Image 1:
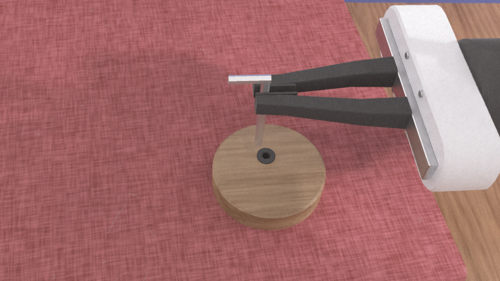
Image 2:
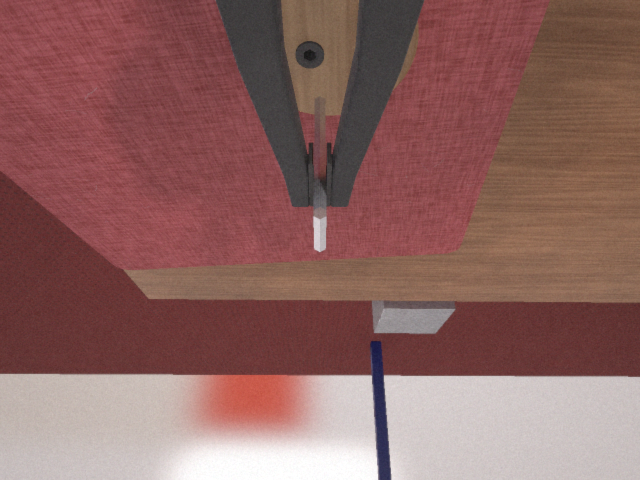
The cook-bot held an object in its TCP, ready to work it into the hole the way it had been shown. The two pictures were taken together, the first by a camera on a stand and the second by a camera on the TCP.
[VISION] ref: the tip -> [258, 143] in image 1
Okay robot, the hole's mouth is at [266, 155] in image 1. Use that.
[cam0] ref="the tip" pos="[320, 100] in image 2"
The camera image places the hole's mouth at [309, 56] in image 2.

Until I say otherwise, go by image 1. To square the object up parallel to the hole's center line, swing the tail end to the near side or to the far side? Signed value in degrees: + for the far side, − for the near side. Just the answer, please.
0

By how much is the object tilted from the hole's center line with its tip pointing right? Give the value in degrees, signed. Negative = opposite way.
0

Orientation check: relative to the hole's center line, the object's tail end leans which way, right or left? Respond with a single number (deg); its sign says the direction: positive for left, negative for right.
0

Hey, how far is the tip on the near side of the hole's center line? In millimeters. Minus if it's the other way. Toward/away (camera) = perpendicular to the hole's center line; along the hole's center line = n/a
7

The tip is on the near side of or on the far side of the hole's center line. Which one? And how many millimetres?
near side, 7 mm

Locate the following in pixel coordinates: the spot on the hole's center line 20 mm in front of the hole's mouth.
[268, 139]

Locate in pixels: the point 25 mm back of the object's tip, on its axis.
[260, 121]

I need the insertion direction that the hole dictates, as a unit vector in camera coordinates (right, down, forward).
[-0.06, 0.60, 0.80]

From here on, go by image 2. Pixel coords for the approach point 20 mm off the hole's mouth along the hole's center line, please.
[309, 83]

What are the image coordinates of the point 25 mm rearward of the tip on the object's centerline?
[320, 138]

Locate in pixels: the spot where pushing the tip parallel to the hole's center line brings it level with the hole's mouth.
[320, 70]

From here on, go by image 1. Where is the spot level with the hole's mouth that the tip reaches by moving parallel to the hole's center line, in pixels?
[256, 161]
